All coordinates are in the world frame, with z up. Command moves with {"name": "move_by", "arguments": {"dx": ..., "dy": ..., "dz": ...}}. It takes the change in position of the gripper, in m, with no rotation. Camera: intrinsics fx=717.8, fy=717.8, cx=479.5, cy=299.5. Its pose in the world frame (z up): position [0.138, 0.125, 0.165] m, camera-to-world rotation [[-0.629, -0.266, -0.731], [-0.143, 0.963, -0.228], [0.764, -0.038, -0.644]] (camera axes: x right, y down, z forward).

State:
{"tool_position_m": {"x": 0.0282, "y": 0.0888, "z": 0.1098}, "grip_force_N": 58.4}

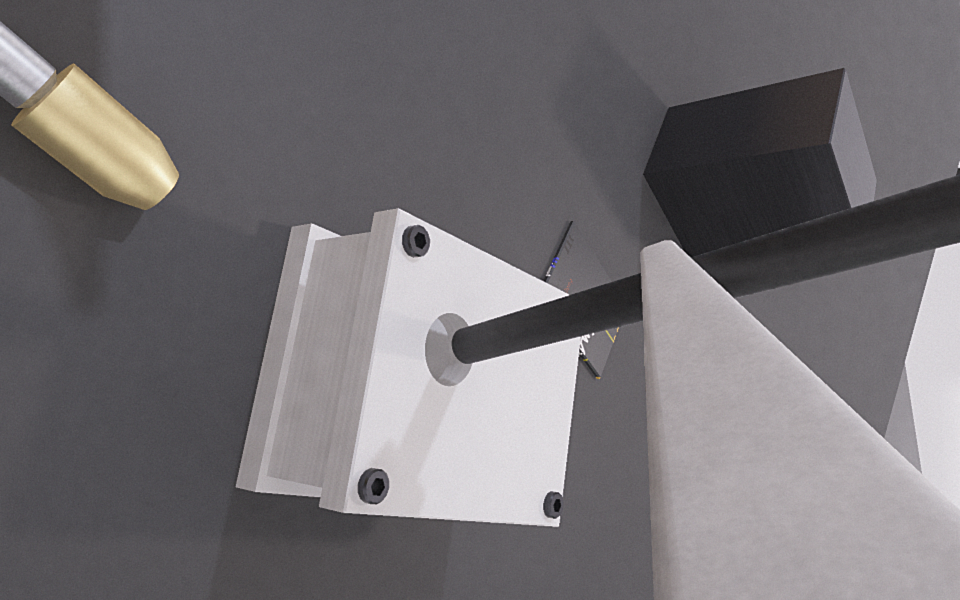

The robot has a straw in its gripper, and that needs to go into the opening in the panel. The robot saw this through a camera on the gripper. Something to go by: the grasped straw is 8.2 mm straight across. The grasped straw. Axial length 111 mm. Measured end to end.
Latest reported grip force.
58.4 N

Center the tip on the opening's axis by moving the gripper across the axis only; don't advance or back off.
{"name": "move_by", "arguments": {"dx": 0.0020, "dy": 0.0012, "dz": 0.0000}}
